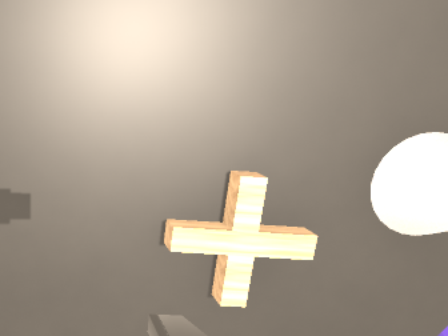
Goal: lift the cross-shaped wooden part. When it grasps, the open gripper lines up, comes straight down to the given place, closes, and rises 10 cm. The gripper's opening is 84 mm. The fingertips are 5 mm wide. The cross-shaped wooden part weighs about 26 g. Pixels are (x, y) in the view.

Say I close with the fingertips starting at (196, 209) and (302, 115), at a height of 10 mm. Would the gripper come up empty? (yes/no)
yes
